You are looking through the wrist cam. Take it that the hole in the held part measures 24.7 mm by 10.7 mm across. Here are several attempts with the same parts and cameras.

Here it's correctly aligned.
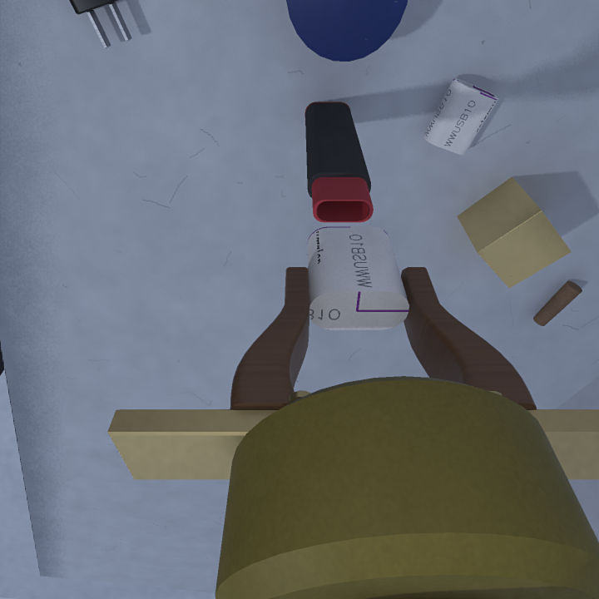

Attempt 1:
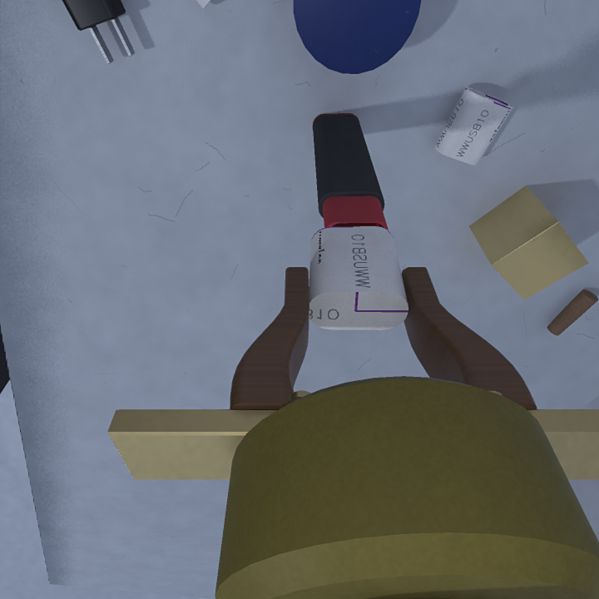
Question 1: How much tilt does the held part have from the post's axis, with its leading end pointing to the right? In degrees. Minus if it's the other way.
+3
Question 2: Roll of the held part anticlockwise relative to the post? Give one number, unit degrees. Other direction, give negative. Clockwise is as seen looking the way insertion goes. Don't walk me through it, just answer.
+1
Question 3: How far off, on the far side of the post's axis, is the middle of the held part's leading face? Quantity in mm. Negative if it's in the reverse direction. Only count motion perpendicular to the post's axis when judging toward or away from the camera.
-4
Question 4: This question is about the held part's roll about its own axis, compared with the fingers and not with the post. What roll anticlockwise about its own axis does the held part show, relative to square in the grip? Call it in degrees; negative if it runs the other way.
+2
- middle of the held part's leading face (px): [352, 244]
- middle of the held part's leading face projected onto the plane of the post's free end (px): [348, 225]

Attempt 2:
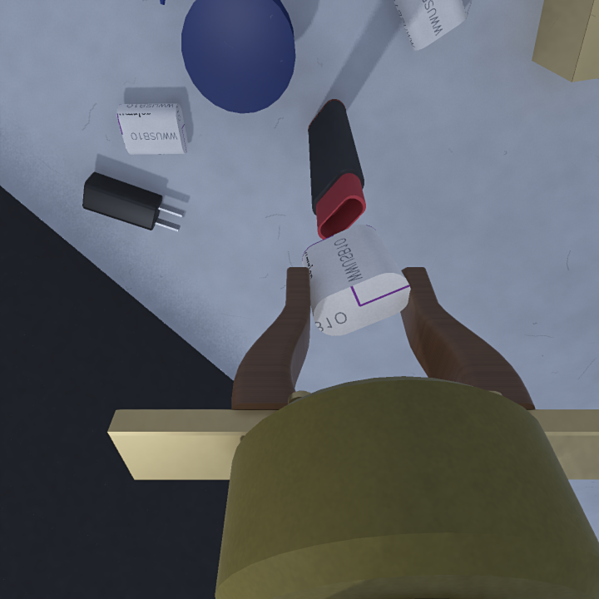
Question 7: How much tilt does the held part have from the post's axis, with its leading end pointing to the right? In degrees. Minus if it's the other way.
-7
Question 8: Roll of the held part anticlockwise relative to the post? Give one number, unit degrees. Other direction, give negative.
-29
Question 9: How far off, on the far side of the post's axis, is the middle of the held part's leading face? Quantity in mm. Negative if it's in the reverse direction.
-2
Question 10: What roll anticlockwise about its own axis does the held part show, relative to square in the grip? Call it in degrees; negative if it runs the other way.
+24
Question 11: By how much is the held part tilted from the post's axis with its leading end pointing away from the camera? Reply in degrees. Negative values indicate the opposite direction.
+7
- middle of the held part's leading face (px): [340, 252]
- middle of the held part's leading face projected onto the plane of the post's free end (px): [336, 216]

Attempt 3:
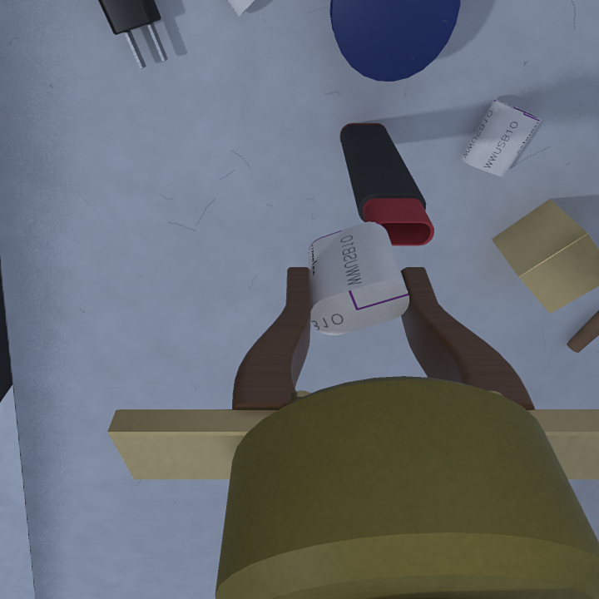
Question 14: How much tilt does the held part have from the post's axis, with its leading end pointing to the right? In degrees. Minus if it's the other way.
0
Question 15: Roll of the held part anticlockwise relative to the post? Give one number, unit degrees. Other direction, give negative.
+22
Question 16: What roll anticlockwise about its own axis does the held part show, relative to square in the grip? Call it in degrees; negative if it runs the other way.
+22
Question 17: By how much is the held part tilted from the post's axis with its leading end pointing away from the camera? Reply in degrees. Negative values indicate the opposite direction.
0
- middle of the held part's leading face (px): [348, 247]
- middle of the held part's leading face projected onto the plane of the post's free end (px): [345, 234]

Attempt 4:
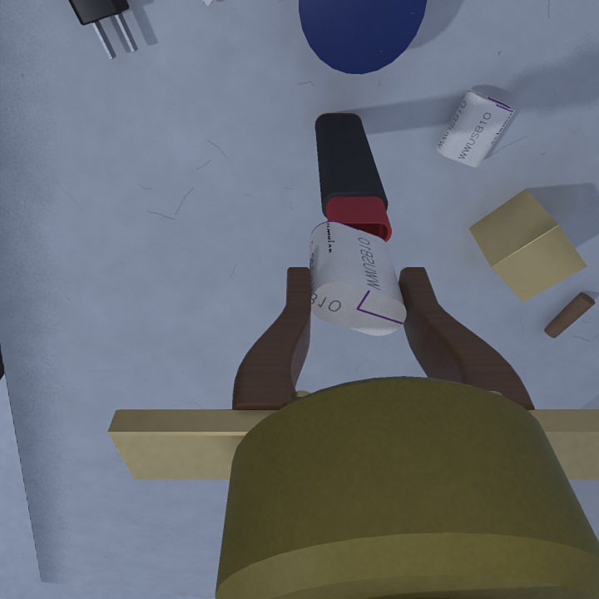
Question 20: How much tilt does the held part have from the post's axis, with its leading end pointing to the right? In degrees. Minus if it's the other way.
0
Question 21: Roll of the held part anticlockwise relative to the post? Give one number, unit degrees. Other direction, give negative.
-22
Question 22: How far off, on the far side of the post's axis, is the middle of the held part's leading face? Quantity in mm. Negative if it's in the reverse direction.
-4
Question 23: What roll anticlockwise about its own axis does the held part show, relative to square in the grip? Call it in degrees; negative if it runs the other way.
-22
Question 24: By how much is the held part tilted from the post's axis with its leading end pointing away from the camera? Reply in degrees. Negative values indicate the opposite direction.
+2
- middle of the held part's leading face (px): [348, 246]
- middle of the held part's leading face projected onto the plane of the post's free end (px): [346, 228]

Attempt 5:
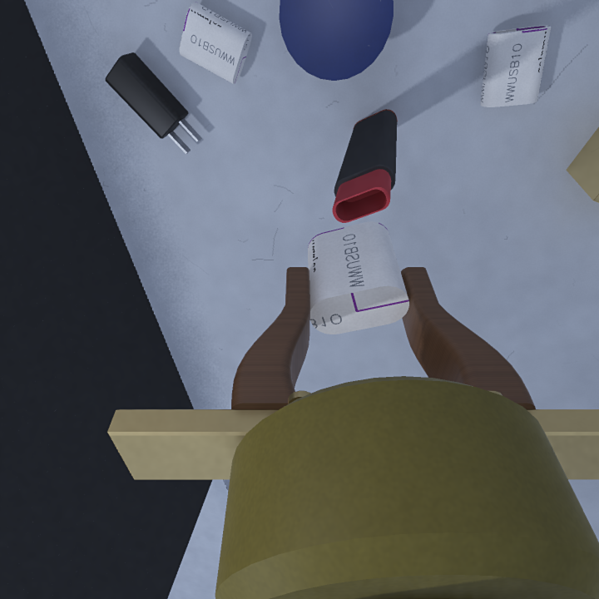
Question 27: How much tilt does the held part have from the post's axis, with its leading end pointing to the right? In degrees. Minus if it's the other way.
-11
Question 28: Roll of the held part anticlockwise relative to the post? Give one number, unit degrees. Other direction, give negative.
-11
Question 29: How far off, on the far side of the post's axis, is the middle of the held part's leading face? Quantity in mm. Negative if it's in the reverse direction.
+2
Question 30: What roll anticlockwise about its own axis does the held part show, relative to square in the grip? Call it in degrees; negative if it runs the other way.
+16
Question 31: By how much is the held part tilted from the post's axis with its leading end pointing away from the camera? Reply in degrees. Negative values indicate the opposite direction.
-3
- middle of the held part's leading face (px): [348, 244]
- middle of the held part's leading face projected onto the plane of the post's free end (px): [355, 210]
